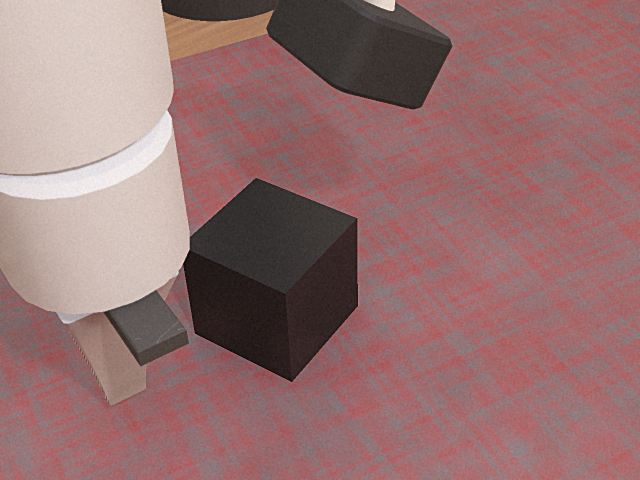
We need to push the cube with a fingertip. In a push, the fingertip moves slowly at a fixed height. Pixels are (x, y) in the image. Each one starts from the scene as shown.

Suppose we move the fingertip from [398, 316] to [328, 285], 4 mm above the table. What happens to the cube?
It slides, and turns counterclockwise by about 40° (seen from above).

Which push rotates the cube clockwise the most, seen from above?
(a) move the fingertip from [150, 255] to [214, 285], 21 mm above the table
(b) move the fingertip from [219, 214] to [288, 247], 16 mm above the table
(b)

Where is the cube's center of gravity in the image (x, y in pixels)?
[273, 277]

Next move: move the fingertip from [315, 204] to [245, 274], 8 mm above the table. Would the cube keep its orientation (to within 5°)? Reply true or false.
false

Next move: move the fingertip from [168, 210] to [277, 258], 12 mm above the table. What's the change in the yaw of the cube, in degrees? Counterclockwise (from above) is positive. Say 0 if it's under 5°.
-29

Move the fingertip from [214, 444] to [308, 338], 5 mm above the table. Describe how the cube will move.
It slides, and turns counterclockwise by about 40° (seen from above).
